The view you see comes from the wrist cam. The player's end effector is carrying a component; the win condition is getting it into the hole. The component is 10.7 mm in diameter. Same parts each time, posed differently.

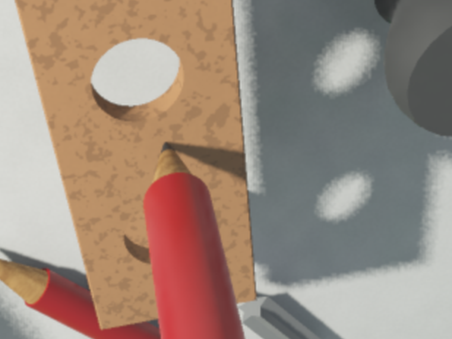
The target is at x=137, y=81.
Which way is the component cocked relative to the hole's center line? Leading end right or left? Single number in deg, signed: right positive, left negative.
1

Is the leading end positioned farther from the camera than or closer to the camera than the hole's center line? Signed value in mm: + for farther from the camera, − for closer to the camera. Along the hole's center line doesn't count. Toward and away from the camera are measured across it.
14

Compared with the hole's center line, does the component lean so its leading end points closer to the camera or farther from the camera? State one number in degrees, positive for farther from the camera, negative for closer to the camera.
8
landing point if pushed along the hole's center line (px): x=165, y=144

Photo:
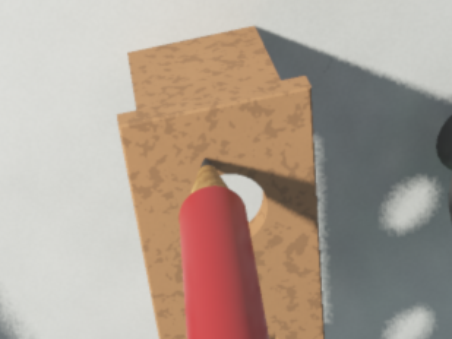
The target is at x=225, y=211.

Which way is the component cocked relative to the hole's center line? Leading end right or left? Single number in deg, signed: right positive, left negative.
4

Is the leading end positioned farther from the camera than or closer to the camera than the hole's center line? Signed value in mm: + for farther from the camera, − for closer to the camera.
-11

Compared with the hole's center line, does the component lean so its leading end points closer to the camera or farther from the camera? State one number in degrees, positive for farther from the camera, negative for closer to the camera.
1
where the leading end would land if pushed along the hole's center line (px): x=205, y=160

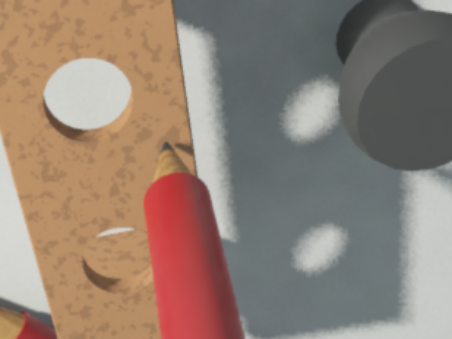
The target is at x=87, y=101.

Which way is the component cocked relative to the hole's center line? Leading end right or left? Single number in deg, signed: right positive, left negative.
0

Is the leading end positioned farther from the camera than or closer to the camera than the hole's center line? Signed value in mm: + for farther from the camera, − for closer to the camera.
9

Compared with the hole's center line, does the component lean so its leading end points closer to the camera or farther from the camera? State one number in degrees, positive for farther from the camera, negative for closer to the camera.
0
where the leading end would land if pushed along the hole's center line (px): x=165, y=140

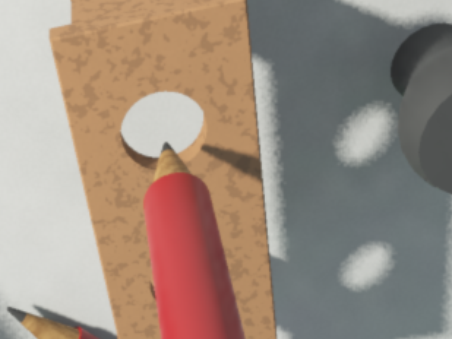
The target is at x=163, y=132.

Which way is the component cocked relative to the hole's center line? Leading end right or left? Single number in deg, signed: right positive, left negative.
0

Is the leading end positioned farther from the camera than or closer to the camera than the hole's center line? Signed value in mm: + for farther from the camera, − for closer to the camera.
0

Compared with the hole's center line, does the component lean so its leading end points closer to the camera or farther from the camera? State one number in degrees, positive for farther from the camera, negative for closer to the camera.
0
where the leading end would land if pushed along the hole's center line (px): x=163, y=132

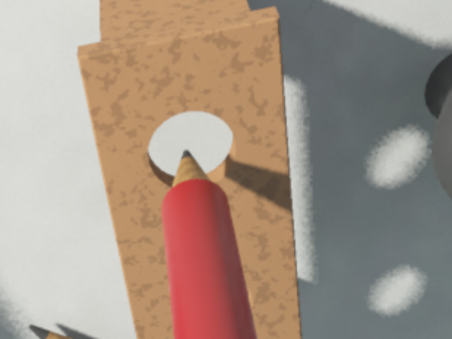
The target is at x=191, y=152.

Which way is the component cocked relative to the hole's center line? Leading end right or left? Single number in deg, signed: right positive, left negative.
0

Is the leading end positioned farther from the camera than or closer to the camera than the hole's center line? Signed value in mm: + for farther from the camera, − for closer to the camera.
0

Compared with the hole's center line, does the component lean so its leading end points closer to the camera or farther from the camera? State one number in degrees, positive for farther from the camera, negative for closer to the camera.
0
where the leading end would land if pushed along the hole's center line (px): x=186, y=151
